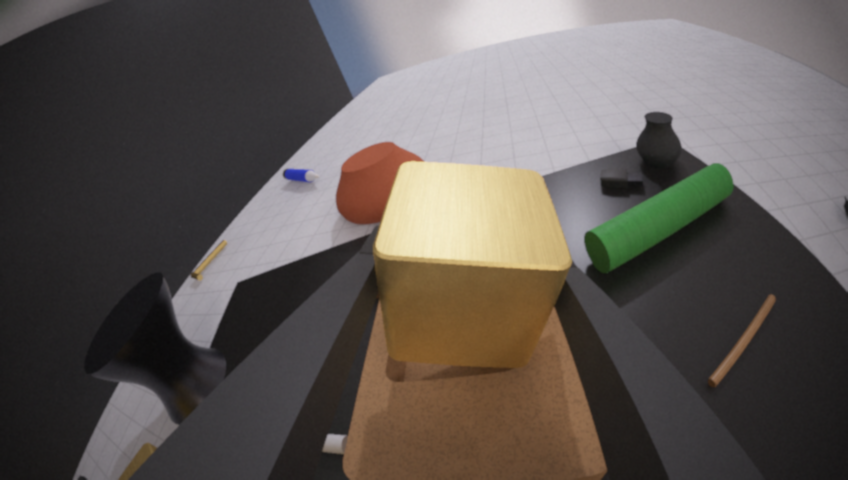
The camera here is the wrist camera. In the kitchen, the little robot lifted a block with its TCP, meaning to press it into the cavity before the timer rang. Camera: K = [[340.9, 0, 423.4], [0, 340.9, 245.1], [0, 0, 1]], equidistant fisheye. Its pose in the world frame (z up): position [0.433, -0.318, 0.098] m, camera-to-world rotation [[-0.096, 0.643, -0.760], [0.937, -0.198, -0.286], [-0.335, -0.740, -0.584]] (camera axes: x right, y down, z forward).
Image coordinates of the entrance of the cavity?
[452, 320]
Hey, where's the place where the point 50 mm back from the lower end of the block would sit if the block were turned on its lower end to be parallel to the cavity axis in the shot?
[422, 221]
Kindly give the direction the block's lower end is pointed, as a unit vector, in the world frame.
[-0.01, -0.34, -0.94]
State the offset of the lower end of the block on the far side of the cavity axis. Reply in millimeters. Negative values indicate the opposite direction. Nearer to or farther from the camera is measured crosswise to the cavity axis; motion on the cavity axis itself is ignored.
-4.6
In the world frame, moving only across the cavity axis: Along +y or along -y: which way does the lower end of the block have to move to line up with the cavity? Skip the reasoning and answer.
-y
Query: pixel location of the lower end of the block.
[460, 309]
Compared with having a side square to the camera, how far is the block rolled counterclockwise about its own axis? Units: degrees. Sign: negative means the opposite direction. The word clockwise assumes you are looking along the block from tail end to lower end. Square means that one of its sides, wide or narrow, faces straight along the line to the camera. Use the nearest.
5
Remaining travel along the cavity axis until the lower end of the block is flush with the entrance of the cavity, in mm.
9.8 mm
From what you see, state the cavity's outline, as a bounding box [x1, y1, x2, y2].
[382, 264, 522, 382]
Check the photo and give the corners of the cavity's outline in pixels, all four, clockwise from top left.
[401, 284], [511, 264], [522, 369], [382, 382]
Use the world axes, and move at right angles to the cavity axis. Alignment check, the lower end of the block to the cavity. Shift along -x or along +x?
-x
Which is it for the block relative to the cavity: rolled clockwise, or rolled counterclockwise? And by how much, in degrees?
0 degrees
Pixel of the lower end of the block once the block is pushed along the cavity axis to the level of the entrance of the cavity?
[466, 322]
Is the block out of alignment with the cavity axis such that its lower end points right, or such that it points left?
Left
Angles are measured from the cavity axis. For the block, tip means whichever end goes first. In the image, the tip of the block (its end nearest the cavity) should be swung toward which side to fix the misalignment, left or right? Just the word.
right
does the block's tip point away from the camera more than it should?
yes
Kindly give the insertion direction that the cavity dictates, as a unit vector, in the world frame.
[0.00, 0.00, -1.00]
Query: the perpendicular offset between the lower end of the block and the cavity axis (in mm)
7.2 mm
